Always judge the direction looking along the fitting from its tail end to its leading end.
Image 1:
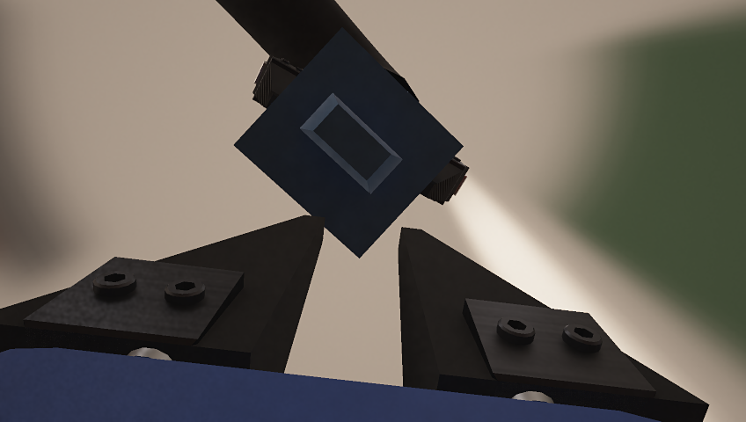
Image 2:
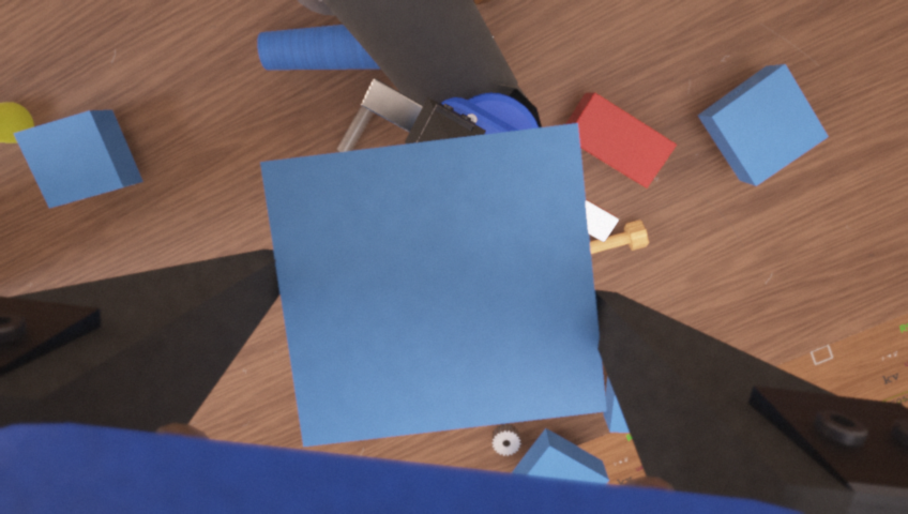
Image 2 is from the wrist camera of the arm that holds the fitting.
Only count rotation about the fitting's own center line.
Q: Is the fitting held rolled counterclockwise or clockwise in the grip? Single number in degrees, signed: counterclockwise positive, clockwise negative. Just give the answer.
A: +14
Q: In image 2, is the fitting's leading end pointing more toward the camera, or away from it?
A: away
